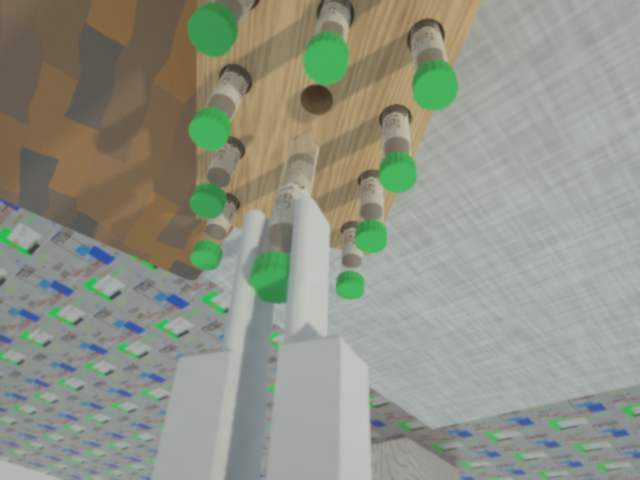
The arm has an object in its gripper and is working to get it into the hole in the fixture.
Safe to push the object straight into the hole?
Yes. It's lined up and straight, so guide it straight in.
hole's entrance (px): (316, 100)
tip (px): (307, 133)
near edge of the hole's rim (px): (320, 84)
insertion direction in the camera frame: [0.10, -0.71, 0.70]
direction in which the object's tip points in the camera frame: [0.10, -0.71, 0.70]
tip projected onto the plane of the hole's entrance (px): (314, 101)
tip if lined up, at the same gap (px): (309, 132)
